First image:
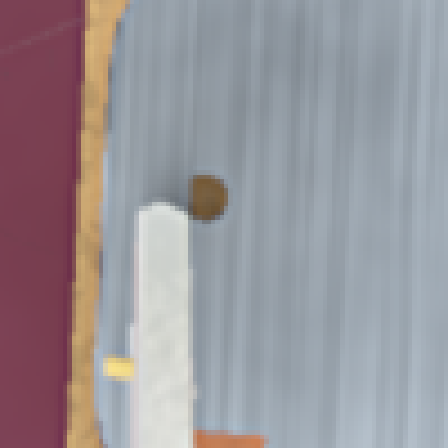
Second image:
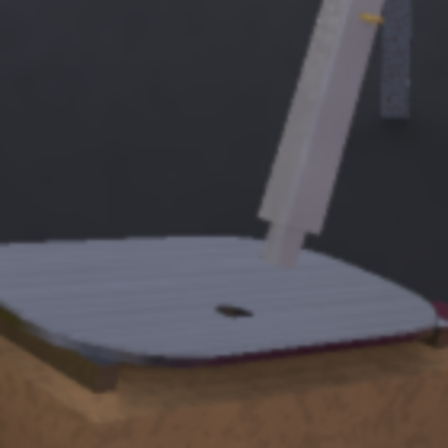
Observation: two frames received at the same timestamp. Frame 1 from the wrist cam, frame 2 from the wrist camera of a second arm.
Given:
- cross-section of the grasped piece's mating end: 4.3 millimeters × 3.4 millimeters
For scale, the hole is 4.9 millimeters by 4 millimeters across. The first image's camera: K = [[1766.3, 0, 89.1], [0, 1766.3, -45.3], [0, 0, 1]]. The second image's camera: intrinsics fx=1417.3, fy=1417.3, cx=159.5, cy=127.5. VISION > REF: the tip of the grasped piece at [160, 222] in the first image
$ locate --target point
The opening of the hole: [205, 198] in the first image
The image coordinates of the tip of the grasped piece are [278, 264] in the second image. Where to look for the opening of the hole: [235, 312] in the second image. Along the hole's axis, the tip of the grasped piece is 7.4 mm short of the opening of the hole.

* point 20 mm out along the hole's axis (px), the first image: [200, 240]
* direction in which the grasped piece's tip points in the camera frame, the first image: [0.04, -0.25, 0.97]
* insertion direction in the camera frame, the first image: [0.09, -0.06, 0.99]
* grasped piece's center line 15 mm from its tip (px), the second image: [312, 143]
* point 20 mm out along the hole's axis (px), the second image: [265, 153]
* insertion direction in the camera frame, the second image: [-0.18, 0.97, 0.17]
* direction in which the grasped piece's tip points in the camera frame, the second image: [-0.28, 0.96, -0.01]
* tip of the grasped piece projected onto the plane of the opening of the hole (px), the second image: [266, 323]
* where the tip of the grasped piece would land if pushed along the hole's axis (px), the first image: [163, 207]
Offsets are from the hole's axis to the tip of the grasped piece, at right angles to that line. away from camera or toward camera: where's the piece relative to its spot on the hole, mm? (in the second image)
toward camera, 1.9 mm
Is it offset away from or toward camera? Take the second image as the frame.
Toward
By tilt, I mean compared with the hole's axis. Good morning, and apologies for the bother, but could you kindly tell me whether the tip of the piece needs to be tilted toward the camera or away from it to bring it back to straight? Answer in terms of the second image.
Away
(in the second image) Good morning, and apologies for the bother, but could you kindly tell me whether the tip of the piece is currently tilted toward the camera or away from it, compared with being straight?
Toward
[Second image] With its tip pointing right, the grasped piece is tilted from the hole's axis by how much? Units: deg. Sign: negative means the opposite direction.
-5
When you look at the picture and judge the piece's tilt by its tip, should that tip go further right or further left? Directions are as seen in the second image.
The tip should go further right.
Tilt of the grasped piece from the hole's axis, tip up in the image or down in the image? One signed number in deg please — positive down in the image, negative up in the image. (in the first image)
-11
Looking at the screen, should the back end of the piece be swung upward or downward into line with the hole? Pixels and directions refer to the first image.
upward
